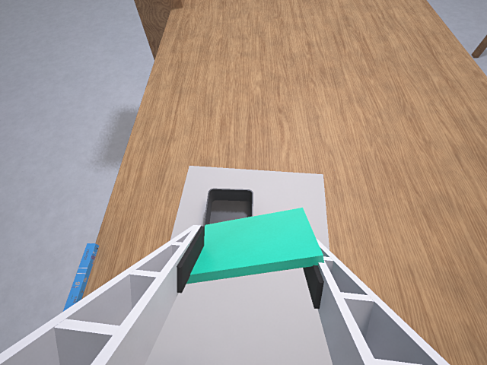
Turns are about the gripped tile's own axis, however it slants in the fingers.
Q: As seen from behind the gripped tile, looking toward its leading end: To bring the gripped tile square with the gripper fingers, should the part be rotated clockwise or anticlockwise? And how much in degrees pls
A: 16.6° clockwise
